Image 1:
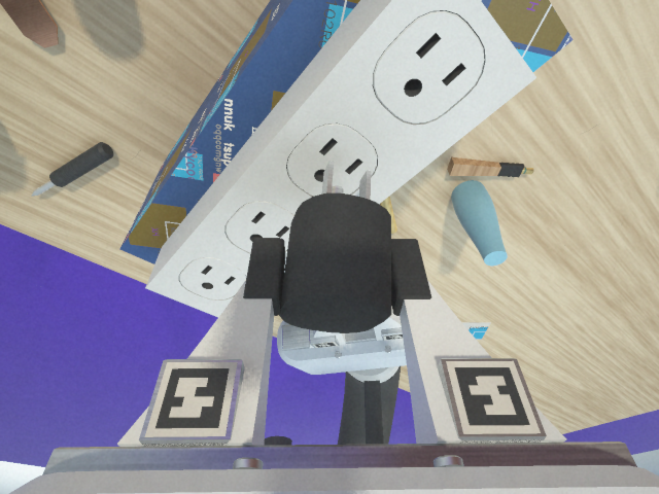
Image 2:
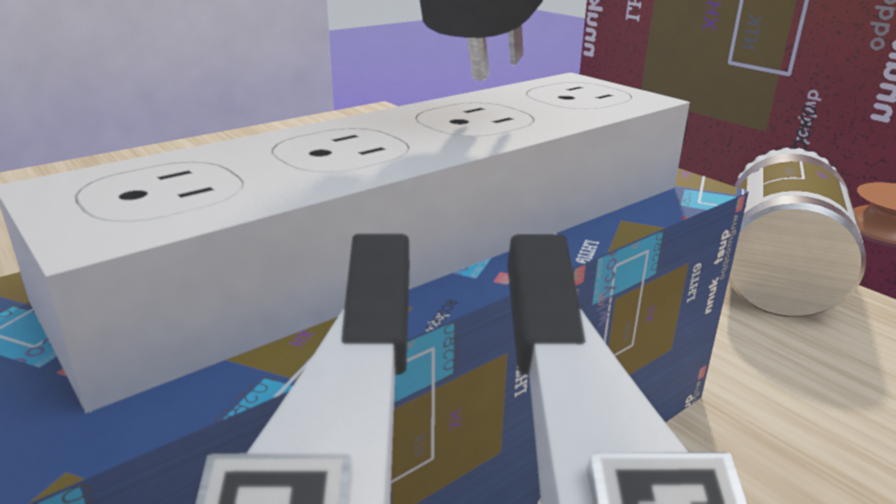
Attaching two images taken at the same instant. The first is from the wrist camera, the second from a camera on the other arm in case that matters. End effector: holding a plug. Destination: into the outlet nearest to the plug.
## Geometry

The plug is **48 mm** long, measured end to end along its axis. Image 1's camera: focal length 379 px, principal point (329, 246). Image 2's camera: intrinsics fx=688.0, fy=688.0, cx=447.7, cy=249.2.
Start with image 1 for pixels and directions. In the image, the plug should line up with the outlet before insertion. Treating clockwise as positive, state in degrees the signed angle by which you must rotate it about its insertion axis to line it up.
+24°
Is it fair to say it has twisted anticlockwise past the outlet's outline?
Yes
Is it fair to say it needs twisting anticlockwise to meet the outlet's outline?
No
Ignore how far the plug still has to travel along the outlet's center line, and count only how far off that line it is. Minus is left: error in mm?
3.4 mm
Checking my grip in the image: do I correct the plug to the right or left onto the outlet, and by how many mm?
Left, 3.4 mm
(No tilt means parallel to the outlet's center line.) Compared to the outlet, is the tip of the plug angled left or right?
Right.
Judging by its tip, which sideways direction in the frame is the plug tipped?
Right
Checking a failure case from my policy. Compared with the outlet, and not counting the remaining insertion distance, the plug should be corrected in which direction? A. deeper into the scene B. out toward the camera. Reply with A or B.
A
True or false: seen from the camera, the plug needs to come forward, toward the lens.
False
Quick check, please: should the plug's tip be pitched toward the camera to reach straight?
No
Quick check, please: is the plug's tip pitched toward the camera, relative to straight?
Yes
